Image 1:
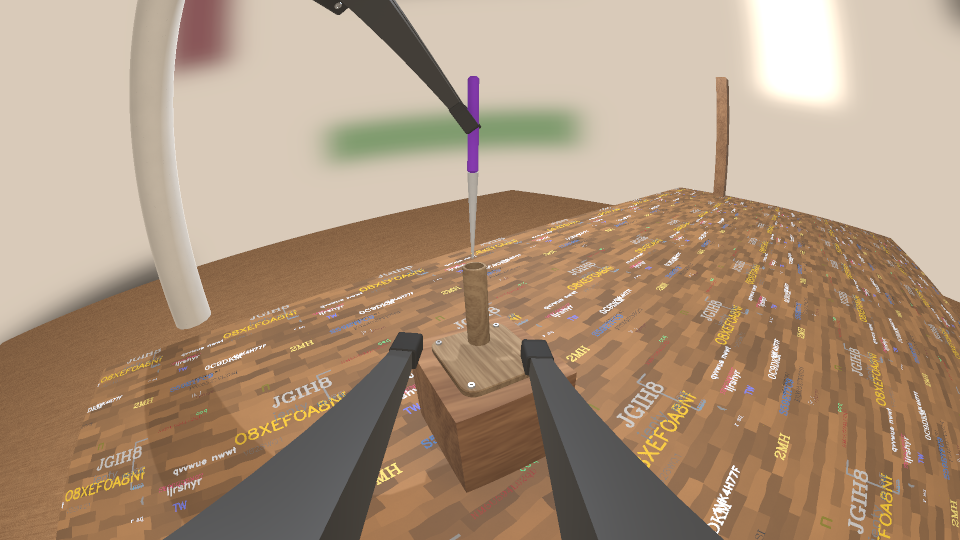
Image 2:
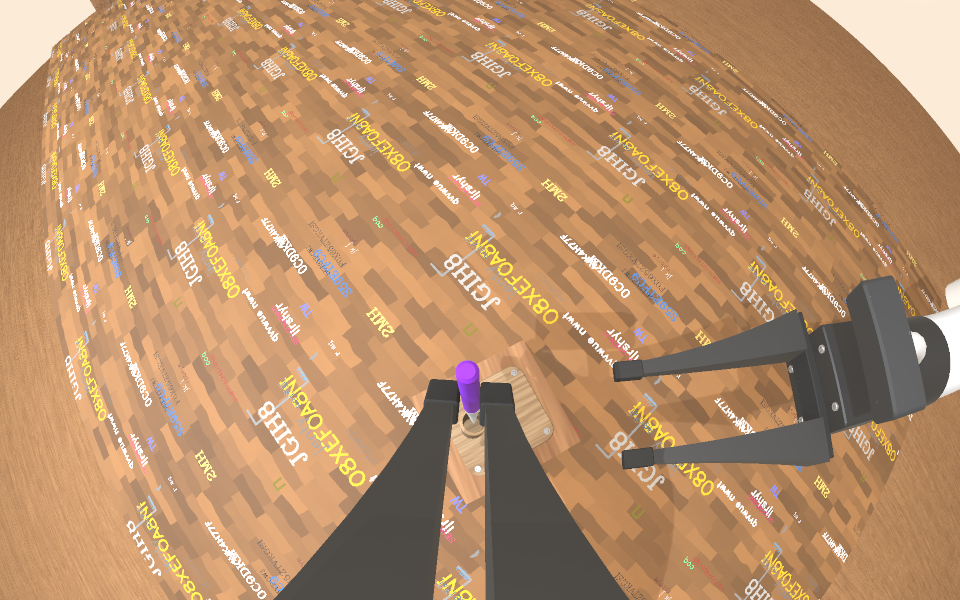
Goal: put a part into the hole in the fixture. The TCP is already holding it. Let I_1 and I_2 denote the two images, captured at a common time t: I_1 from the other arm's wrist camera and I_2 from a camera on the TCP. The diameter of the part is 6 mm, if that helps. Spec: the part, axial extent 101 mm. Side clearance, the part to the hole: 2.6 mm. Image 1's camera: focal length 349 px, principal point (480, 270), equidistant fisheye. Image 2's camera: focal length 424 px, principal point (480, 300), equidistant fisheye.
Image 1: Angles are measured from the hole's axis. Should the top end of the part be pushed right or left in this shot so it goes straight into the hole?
Left.
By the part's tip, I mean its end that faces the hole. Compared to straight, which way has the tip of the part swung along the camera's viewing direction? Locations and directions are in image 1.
Toward the camera
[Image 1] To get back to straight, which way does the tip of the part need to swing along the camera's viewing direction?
Away from the camera
